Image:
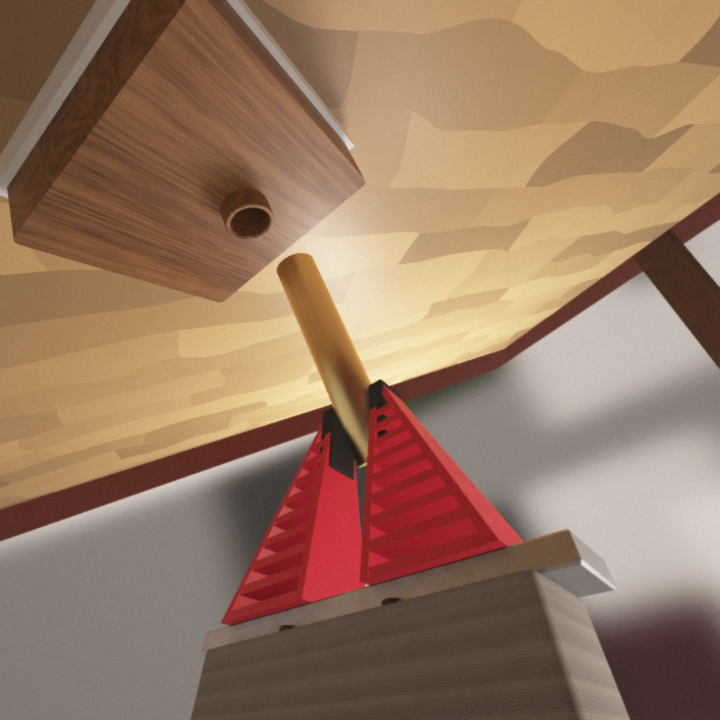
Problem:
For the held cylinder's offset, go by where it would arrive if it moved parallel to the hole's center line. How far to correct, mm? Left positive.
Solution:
12 mm
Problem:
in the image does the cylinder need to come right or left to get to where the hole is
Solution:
left
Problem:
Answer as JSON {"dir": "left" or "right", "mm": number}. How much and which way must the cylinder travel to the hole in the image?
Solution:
{"dir": "left", "mm": 12}
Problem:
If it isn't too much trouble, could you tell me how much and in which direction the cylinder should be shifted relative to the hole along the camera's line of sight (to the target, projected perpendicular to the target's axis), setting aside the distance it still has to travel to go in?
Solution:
3 mm toward the camera
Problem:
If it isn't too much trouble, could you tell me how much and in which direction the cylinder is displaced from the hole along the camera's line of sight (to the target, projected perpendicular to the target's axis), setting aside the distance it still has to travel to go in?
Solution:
3 mm away from the camera
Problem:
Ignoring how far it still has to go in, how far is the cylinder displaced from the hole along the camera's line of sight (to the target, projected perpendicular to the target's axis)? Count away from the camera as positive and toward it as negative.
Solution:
+3 mm
